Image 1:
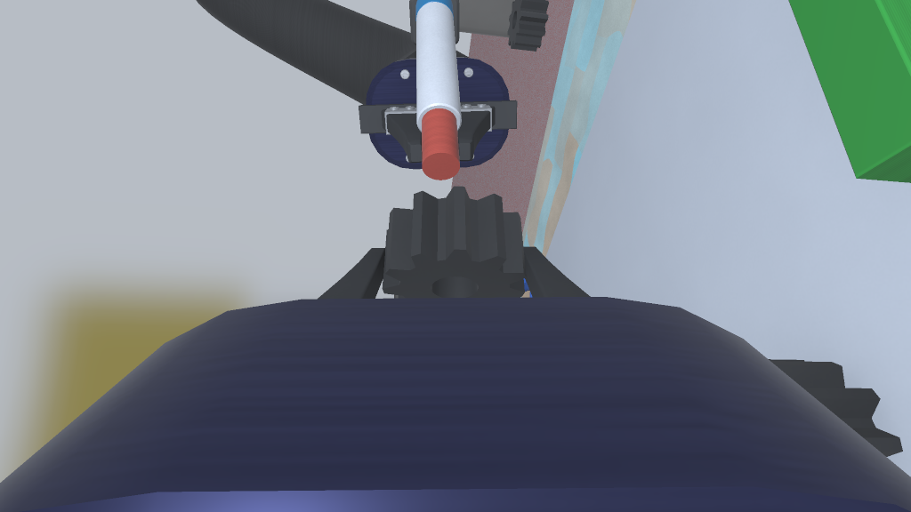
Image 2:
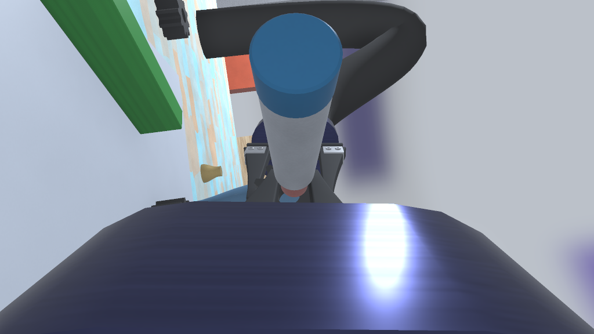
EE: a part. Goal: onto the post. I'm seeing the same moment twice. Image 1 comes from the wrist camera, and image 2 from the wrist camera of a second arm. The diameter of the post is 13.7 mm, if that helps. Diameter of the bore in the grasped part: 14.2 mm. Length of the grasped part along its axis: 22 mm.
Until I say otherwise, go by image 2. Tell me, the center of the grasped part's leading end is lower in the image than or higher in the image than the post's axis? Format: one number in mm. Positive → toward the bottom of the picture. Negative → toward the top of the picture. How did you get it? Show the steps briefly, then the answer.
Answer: Leading end at [288, 193], post at [294, 183]
Gap along the axis ≈ 30.2 mm
Pushed straight on, it lands at [287, 180]
Its miss has a component of 2.9 px toward the top of the picture
Scale that way ≈ 1.93 px/mm
Offset = 2.9 / 1.93 = 1.5 mm
So: -1.5
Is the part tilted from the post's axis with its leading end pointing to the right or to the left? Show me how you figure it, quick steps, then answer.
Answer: Leading end at [288, 193]
20 mm back along its center line: [289, 201]
If it were straight, that would be at [288, 199]
The difference has a component of 1.1 px to the right
At about 1.54 px/mm, that's 1.1 / 1.54 = 0.7 mm
Its back end leans asin(0.7 / 20) = 2° that way, so its leading end points to the left
So: Left
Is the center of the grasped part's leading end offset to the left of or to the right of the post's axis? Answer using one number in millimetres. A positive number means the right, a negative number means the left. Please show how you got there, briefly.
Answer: Leading end at [288, 193], post at [294, 183]
Gap along the axis ≈ 30.2 mm
Pushed straight on, it lands at [287, 180]
Its miss has a component of 6.6 px to the left
Scale that way ≈ 1.98 px/mm
Offset = 6.6 / 1.98 = 3.3 mm
So: -3.3
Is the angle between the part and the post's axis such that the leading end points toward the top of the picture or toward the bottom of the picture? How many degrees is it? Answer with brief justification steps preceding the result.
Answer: Leading end at [288, 193]
20 mm back along its center line: [289, 201]
If it were straight, that would be at [288, 199]
The difference has a component of 2.1 px toward the bottom of the picture
At about 1.52 px/mm, that's 2.1 / 1.52 = 1.4 mm
Its back end leans asin(1.4 / 20) = 4° that way, so its leading end points toward the top of the picture
So: 4 degrees up
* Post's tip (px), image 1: [441, 166]
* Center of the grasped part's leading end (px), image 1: [454, 229]
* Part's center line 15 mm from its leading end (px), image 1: [454, 269]
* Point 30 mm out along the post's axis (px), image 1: [443, 232]
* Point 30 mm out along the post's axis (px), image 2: [294, 195]
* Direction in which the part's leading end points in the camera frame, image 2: [-0.03, -0.35, -0.94]
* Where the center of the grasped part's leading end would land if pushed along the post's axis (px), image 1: [450, 163]
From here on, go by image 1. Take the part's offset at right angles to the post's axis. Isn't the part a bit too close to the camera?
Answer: Yes
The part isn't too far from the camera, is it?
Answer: No, it isn't.
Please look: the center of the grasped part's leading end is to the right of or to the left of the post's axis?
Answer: Right
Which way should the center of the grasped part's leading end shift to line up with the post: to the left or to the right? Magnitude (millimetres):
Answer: 3.4 mm left
